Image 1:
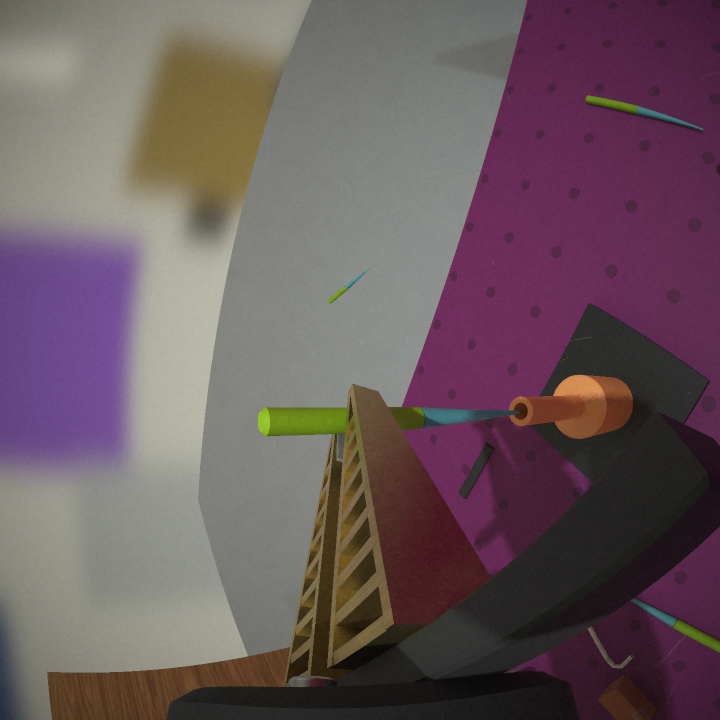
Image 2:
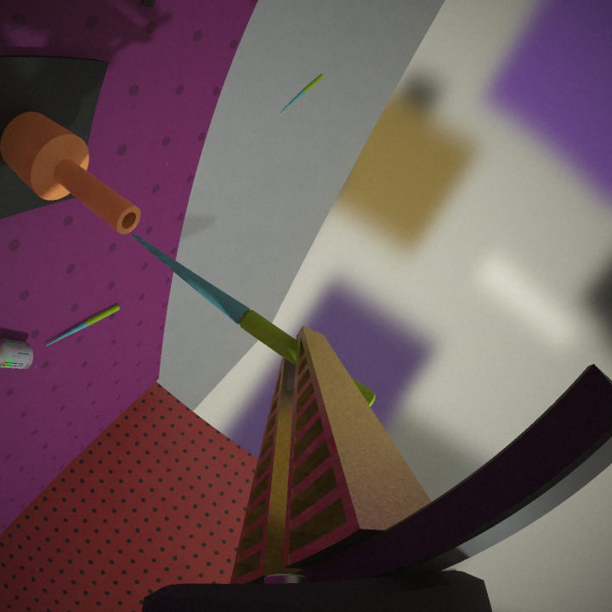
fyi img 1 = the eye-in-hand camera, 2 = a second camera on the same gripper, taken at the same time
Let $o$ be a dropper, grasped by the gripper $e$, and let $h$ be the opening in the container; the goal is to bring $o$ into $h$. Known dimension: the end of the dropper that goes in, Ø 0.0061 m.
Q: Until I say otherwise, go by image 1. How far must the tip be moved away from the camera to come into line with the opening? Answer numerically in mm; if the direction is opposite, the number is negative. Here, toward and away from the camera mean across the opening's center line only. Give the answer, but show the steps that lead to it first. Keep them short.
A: Image 1: tip at (518, 412), opening at (520, 411)
Image 2: tip at (133, 234), opening at (129, 220)
Let g be the gap along the axis, d the offset away from image 1's camera, and s the offset downward in image 1
s ≈ 0.3 mm
In image 1 it looks 0.8 mm out along the axis: 0.55 g + 0.84 d = 0.8
In image 2 it looks 4.4 mm out along the axis: 0.78 g + 0.14 d - 0.61 s = 4.4
Solving: g = 6.5 mm, d = -3.3 mm
Answer: 3.3
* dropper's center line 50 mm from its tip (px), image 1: (422, 417)
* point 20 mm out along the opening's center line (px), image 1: (490, 413)
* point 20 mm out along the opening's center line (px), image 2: (164, 246)
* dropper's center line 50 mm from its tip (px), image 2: (240, 314)
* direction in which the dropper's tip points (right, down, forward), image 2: [-0.83, -0.56, 0.09]
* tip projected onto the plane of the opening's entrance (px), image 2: (122, 226)
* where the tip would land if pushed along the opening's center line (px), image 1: (527, 411)
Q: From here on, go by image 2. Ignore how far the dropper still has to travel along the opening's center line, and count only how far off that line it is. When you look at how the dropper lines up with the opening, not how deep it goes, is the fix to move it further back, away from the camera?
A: Yes
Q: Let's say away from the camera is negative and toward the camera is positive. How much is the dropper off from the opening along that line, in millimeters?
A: +0.9 mm
